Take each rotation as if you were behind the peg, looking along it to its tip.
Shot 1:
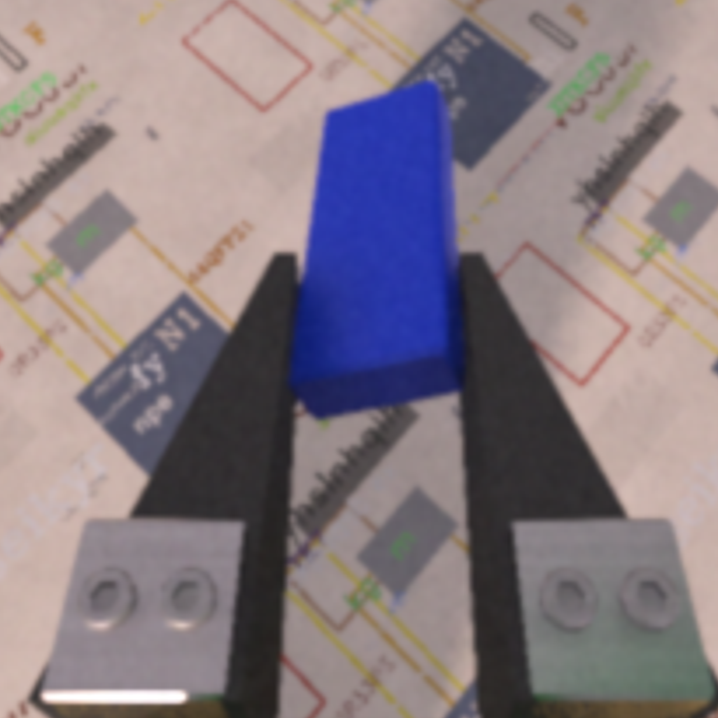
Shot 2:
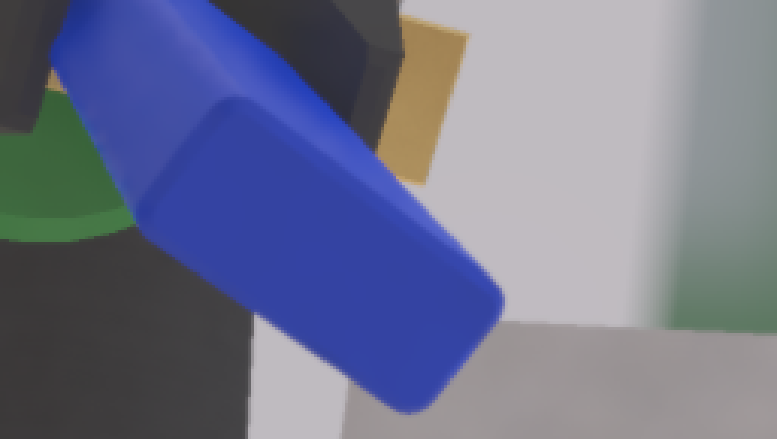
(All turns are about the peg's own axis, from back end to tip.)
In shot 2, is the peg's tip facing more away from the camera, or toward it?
Toward
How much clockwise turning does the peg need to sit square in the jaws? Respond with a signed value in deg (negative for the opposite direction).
21
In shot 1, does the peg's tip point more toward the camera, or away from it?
Away
